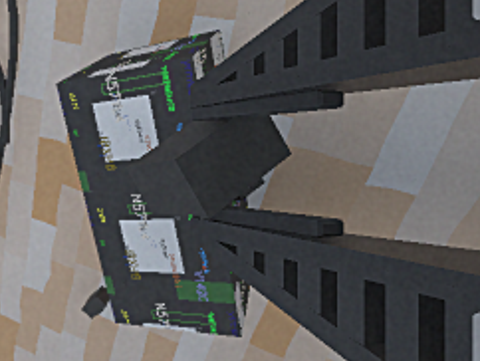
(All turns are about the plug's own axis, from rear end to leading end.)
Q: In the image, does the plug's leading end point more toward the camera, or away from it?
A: away
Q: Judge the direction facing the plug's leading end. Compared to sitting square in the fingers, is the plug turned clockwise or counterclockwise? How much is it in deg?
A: 30° clockwise
